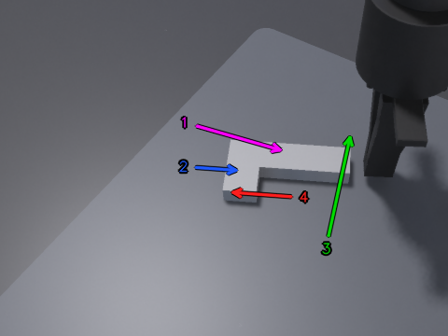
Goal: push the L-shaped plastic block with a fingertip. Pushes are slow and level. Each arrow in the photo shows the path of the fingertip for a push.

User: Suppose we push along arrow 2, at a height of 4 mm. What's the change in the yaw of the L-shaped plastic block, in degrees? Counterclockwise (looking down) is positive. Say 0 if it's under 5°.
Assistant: 0
